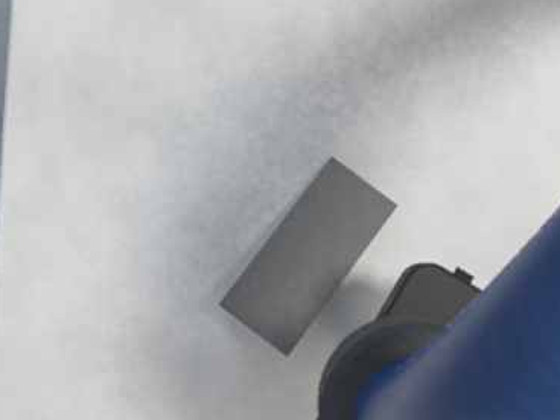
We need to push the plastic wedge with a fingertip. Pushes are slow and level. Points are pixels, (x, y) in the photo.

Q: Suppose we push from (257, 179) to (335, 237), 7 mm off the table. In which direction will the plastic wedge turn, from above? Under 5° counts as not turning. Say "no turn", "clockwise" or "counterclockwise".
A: clockwise
